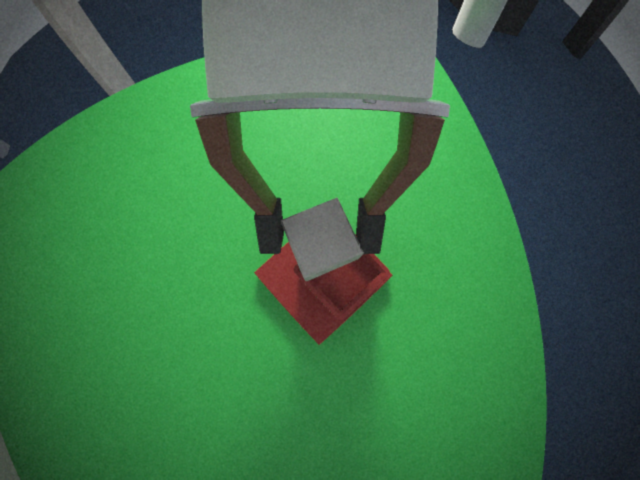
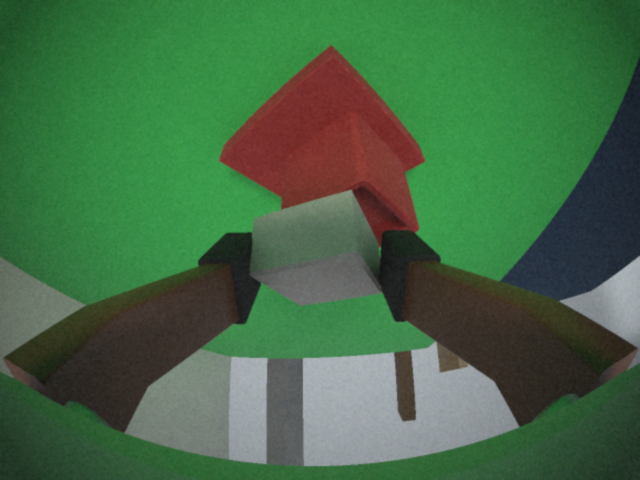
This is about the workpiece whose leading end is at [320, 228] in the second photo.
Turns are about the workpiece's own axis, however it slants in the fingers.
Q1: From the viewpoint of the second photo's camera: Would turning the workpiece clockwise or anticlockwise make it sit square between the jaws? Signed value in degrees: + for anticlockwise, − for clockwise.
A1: -23
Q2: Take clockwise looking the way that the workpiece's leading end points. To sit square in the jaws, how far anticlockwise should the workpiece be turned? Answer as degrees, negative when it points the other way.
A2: -23
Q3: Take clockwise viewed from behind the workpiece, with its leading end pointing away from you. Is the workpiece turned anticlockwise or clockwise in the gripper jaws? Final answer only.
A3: anticlockwise
